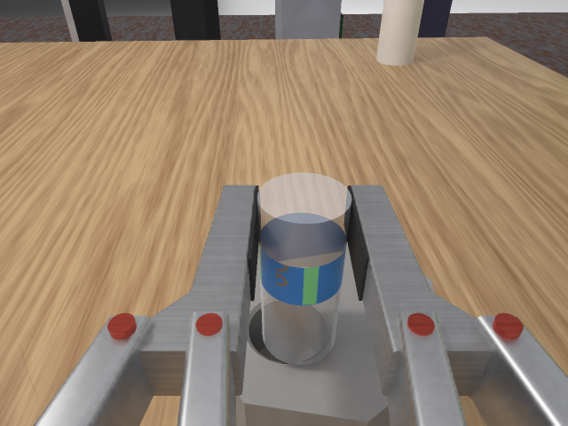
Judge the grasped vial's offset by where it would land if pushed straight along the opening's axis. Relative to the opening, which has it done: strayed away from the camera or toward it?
toward
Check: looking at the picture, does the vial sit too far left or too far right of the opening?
Too far right
